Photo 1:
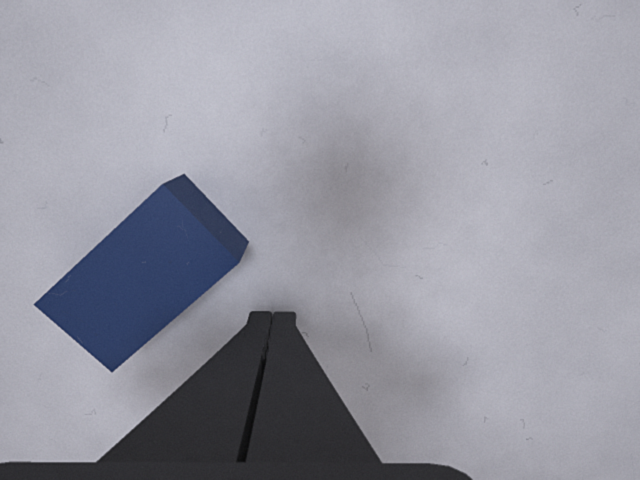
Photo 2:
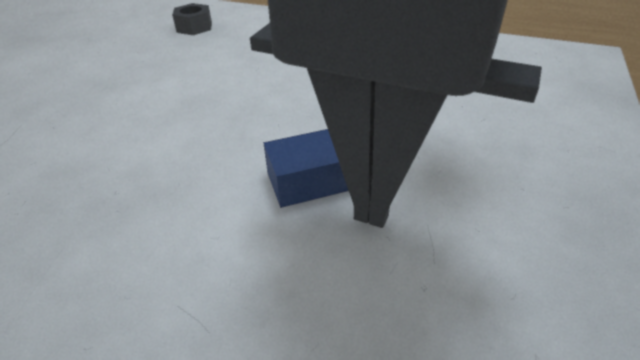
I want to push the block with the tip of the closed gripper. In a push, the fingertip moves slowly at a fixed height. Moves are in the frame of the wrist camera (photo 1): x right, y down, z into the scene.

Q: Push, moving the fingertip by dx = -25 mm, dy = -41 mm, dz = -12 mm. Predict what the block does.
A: It slides, and turns counterclockwise by about 50° (seen from above).

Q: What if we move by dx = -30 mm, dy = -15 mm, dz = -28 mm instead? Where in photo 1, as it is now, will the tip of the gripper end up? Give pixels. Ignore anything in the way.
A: (155, 287)
